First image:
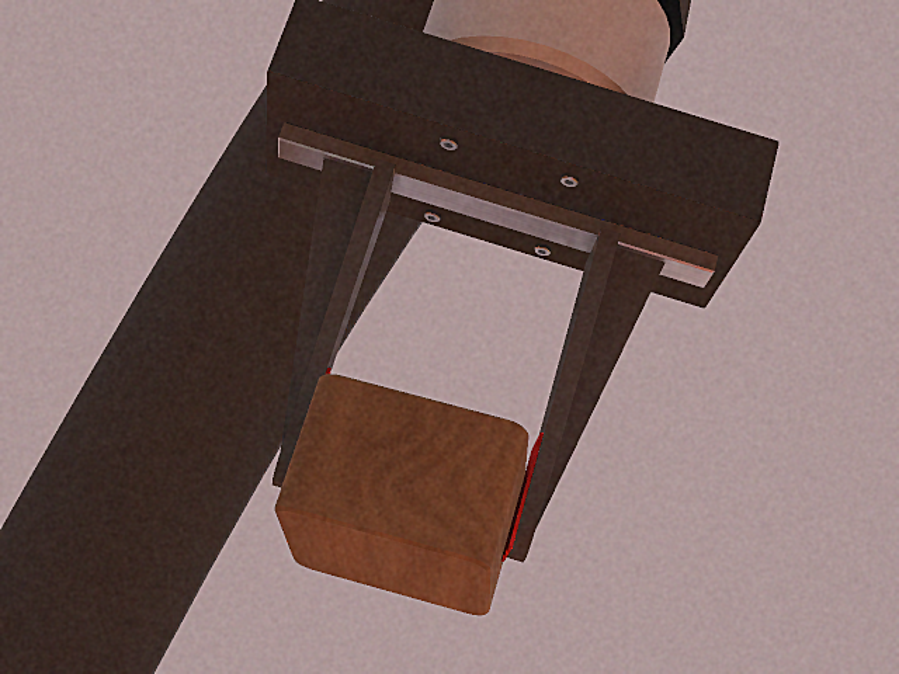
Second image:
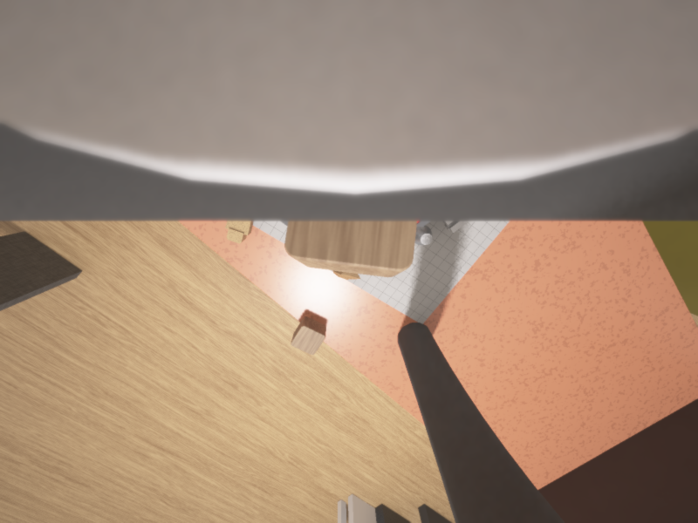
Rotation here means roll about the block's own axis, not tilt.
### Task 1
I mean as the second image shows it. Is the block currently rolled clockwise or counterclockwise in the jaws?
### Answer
clockwise
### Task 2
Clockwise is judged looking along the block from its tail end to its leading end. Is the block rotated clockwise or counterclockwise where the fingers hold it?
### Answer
clockwise
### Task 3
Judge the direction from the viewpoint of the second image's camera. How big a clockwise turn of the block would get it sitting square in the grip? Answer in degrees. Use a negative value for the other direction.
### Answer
-7
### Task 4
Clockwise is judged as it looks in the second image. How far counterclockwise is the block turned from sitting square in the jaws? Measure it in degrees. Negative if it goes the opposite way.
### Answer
-7
